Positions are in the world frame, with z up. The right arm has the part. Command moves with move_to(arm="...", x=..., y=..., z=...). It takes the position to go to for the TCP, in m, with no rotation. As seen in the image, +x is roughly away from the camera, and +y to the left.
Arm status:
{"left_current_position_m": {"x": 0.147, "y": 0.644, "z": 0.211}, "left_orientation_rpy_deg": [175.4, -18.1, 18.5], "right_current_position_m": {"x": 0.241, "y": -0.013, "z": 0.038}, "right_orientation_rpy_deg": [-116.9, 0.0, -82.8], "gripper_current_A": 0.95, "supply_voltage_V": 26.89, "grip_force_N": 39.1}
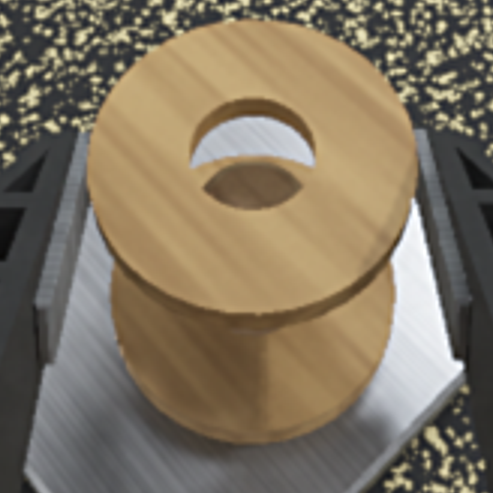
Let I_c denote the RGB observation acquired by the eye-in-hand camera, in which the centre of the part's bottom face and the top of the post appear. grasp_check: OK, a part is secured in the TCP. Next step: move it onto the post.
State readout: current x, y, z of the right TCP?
{"x": 0.241, "y": -0.013, "z": 0.038}
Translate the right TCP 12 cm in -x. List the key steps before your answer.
Now at {"x": 0.241, "y": -0.013, "z": 0.038}
Move by {"x": -0.120, "y": 0.000, "z": 0.000}
x: 0.241 - 0.120 = 0.121
y: -0.013 + 0.000 = -0.013
z: 0.038 + 0.000 = 0.038
Answer: move_to(arm="right", x=0.121, y=-0.013, z=0.038)
